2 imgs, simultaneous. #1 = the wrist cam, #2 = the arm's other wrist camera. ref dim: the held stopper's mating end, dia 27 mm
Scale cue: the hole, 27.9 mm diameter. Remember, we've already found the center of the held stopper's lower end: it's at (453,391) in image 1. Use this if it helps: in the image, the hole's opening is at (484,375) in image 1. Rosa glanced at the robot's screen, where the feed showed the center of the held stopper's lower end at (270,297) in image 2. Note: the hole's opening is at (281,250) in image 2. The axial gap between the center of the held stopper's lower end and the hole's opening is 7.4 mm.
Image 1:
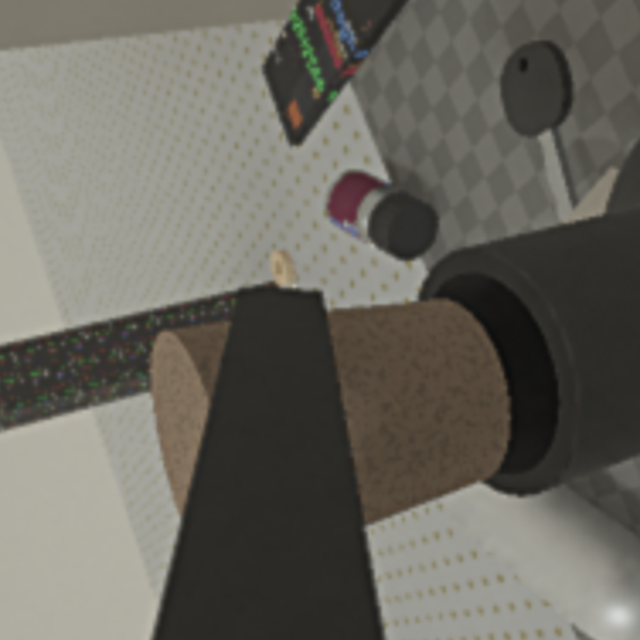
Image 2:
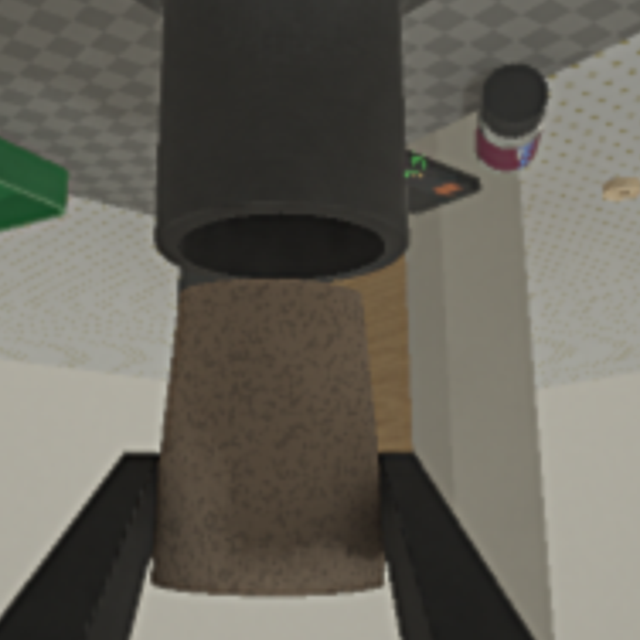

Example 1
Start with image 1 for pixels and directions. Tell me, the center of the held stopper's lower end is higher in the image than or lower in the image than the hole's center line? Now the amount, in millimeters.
0.9 mm lower
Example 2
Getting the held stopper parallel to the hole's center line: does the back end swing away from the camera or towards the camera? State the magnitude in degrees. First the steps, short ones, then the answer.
If it were straight, the held stopper would be seen about 57° from end-on
It's seen about 60° from end-on
Its back end leans 60 - 57 = 3° away from the camera, so its leading end points towards the camera
Answer: 3° towards
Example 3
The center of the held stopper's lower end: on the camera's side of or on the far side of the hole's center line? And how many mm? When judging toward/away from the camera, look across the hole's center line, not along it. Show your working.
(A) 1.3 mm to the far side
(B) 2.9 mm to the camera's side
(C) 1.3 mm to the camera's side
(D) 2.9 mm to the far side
Image 1: leading end at (453,391), hole at (484,375)
Image 2: leading end at (270,297), hole at (281,250)
Let g be the gap along the axis, d the offset away from image 1's camera, and s the offset downward in image 1
s ≈ 0.9 mm
In image 1 it looks 4.3 mm out along the axis: 0.81 g + 0.58 d = 4.3
In image 2 it looks -1.4 mm across the axis (right is positive): 0.71 d + 0.7 s = -1.4
Solving: g = 7.4 mm, d = -2.9 mm
Answer: B
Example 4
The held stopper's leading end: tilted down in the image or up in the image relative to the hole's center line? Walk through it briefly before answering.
Leading end at (453,391)
30 mm back along its center line: (232,443)
If it were straight, that would be at (240,458)
The difference has a component of 16.3 px up in the image
At about 8.65 px/mm, that's 16.3 / 8.65 = 1.9 mm
Its back end leans asin(1.9 / 30) = 4° that way, so its leading end points down in the image
Answer: Down
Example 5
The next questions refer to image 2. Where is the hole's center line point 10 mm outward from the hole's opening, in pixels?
(281,322)
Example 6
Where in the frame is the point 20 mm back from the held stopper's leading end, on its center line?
(269,454)
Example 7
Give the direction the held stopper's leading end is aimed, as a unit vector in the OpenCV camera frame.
[0.01, -0.98, 0.20]
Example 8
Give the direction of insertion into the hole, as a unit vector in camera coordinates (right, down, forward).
[0.00, -0.96, 0.28]
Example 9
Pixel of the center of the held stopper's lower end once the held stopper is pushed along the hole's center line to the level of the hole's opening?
(271,244)
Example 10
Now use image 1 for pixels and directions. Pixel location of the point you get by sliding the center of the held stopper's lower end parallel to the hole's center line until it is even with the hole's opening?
(499,377)
